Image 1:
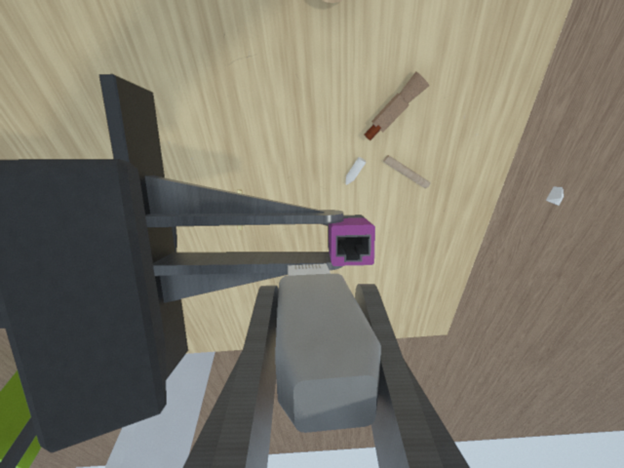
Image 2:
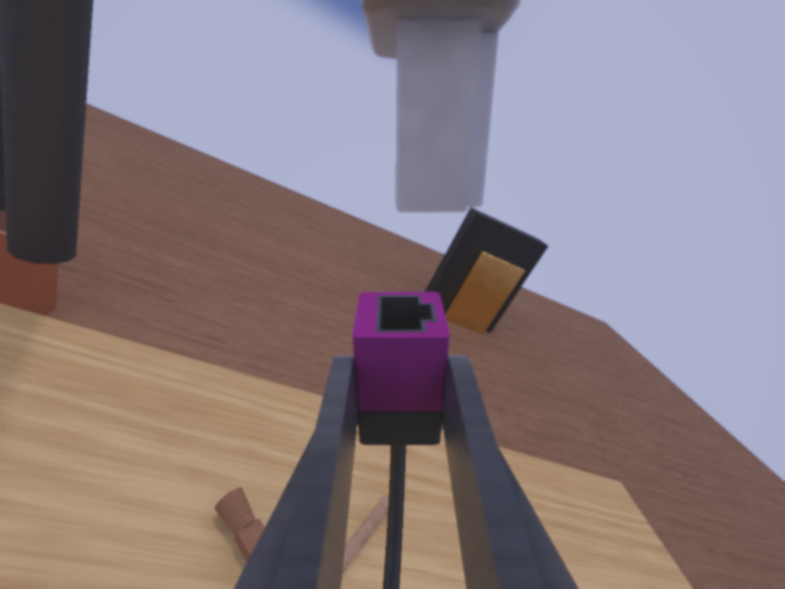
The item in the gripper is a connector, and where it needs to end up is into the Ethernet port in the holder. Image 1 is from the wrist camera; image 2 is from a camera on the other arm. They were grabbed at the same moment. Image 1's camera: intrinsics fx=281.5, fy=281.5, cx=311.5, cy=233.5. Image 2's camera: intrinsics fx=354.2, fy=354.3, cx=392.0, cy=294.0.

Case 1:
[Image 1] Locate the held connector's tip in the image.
[307, 274]

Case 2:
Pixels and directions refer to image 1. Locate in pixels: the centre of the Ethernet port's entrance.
[353, 245]

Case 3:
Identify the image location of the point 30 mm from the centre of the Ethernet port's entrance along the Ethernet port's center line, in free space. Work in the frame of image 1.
[369, 273]

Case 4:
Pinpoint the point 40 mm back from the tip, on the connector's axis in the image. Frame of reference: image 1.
[326, 361]

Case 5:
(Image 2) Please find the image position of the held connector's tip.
[426, 203]

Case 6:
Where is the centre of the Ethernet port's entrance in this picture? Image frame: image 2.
[400, 312]

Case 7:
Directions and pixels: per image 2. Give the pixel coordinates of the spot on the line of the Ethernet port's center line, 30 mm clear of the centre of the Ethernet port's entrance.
[402, 131]

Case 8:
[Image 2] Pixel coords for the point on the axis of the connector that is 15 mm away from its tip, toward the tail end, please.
[432, 38]

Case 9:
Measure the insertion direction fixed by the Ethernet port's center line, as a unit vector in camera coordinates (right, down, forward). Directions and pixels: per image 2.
[0.00, 0.89, 0.45]

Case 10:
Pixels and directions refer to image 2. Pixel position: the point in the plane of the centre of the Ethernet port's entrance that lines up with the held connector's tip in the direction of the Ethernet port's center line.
[419, 375]

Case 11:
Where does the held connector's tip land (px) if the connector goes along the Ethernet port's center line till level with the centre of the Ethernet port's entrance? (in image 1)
[307, 252]

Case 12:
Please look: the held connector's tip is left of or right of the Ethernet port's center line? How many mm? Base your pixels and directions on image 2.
Right, 3.2 mm

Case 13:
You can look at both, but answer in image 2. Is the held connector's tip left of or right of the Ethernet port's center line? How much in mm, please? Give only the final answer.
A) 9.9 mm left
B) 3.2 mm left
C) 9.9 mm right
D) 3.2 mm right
D

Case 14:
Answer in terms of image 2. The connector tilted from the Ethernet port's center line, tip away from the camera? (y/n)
No

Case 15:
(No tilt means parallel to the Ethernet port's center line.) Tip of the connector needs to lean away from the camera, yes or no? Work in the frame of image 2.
Yes

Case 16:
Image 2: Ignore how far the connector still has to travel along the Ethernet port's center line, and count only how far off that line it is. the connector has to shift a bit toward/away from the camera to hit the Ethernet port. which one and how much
away, 17.4 mm

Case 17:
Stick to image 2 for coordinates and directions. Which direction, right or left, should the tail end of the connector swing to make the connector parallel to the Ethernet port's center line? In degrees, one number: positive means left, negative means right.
0

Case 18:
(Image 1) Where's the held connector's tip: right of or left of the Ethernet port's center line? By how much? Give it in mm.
Left, 17.6 mm

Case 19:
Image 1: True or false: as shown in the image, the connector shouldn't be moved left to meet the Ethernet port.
True

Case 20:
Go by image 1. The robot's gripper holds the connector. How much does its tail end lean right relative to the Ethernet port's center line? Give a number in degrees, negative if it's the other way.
5

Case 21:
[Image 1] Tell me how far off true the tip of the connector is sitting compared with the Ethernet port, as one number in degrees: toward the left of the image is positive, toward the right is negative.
5°
